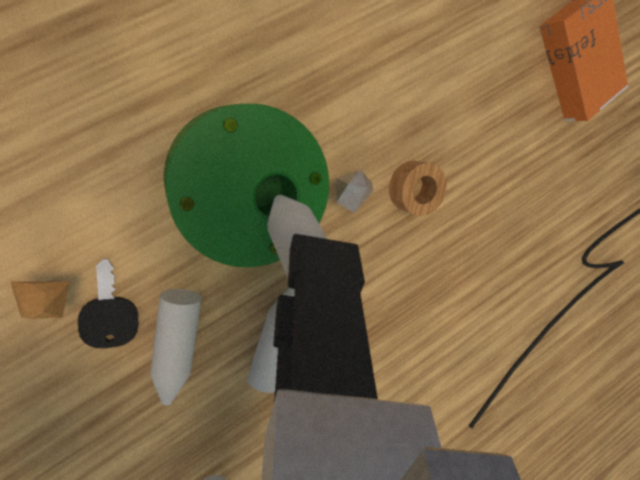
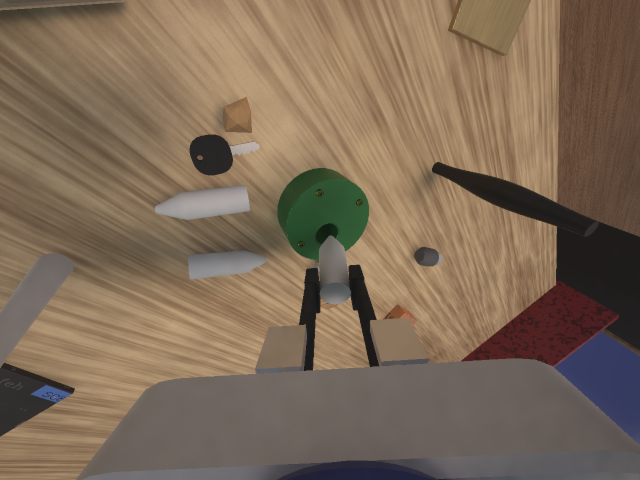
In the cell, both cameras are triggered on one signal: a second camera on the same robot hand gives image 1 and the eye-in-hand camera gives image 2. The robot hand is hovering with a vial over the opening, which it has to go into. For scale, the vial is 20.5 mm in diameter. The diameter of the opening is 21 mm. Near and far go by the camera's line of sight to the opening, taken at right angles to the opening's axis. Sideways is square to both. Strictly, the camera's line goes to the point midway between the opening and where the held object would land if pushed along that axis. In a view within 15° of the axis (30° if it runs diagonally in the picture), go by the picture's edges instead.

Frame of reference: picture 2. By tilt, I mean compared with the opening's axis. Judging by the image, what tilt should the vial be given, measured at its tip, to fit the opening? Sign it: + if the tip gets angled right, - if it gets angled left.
-19°

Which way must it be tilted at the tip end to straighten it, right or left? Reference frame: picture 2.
left

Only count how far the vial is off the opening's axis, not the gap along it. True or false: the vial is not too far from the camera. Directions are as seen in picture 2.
True

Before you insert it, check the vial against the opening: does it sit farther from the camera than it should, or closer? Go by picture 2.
Closer
